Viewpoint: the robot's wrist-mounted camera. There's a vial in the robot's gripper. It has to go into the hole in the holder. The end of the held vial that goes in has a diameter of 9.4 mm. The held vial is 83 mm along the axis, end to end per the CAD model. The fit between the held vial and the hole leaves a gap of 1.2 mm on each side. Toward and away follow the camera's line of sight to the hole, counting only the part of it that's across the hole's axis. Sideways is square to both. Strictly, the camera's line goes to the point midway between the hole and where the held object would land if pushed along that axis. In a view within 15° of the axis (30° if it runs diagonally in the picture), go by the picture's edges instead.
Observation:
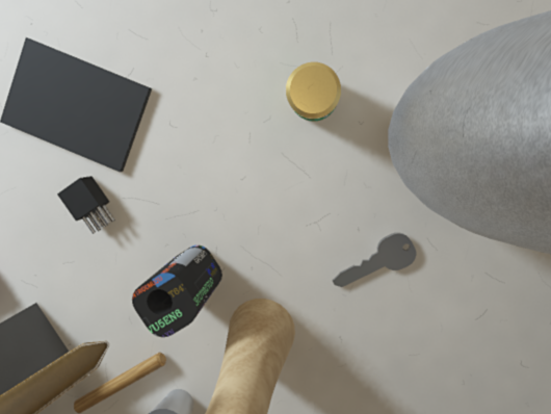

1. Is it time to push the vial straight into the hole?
Not yet. Swing the vial's tail end 8° down in the image and 5° towards the camera, pivoting on its tip. Shift the vial 2.8 mm down in the image. Then guide it straight in.
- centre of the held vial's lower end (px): (106, 344)
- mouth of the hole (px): (159, 301)
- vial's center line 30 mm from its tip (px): (29, 397)
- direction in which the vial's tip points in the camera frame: [0.22, -0.06, 0.97]
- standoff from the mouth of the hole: 39.1 mm
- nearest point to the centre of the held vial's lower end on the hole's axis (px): (113, 349)
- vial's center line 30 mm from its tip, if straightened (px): (45, 403)
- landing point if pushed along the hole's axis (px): (154, 297)
